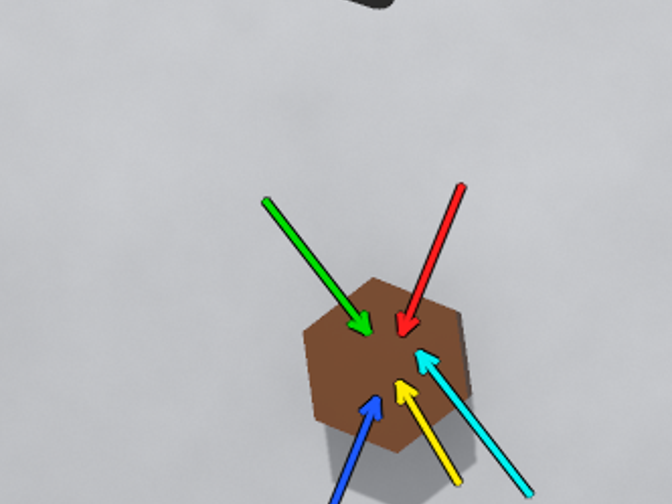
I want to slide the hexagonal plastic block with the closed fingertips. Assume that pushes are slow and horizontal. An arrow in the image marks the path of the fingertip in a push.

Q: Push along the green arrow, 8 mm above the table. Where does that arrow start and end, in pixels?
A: From (265, 201) to (367, 331)

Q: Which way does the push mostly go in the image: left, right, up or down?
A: down

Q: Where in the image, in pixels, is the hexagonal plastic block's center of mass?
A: (390, 364)

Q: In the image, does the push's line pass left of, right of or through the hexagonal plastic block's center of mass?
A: Through it

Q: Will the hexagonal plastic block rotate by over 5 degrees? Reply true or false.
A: false
